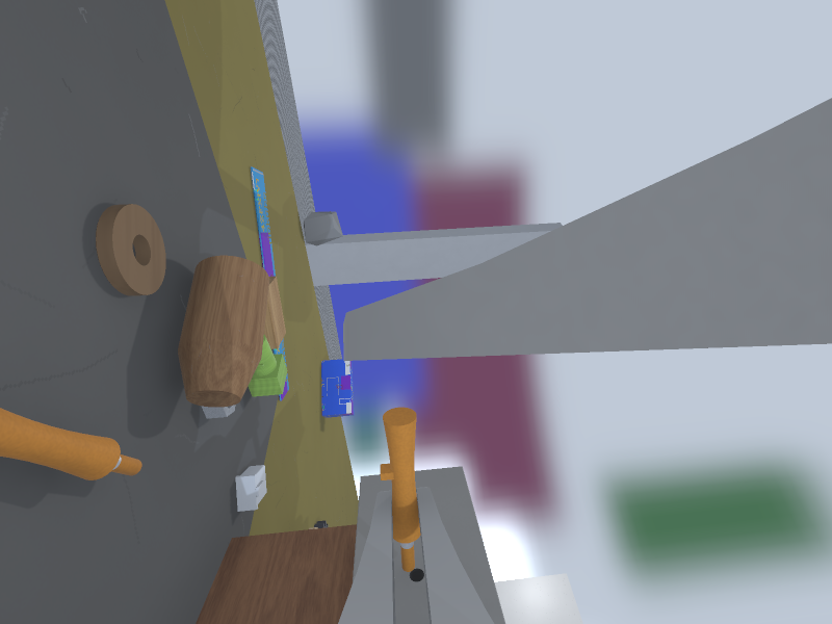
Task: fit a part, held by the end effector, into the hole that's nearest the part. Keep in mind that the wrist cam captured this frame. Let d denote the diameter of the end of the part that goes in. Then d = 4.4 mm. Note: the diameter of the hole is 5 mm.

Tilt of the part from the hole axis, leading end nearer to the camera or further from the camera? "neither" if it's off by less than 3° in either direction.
neither
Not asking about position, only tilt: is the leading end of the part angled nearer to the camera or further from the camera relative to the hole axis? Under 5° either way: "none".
none
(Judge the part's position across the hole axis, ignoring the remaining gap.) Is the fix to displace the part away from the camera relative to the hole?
No
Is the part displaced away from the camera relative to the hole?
Yes
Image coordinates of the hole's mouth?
[416, 575]
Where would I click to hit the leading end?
[408, 566]
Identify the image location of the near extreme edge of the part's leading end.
[408, 572]
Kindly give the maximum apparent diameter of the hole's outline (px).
15 px
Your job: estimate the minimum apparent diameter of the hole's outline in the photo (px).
13 px
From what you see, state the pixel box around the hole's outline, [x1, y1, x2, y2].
[409, 568, 424, 581]
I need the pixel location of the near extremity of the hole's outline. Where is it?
[417, 581]
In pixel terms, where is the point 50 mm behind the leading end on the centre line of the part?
[401, 439]
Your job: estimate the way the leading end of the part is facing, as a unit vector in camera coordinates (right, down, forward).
[0.03, 0.95, 0.31]
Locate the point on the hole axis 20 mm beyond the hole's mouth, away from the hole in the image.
[413, 527]
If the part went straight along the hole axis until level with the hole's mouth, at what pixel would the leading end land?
[408, 570]
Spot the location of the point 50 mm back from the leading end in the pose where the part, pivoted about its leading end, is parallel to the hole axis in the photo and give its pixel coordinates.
[399, 438]
